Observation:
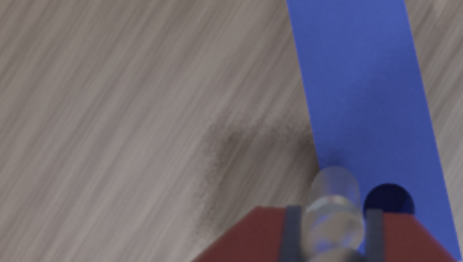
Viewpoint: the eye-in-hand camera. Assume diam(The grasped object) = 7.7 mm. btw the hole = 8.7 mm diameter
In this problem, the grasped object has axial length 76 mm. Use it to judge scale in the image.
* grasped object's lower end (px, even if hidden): (335, 189)
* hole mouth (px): (389, 210)
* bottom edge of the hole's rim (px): (389, 237)
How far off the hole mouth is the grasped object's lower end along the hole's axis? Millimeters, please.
Can't tell exactly from nearly end-on: about 0 to 12 mm. A look from the side would settle it.
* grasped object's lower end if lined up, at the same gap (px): (389, 212)
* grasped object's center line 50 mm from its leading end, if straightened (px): (331, 255)
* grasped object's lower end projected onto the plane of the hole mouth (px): (335, 188)
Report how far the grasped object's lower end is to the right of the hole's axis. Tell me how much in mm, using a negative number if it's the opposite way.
-9.0
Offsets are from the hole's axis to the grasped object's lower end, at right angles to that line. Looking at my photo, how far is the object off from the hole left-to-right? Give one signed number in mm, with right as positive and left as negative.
-9.0 mm
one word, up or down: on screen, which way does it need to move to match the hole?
down
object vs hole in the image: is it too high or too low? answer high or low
high
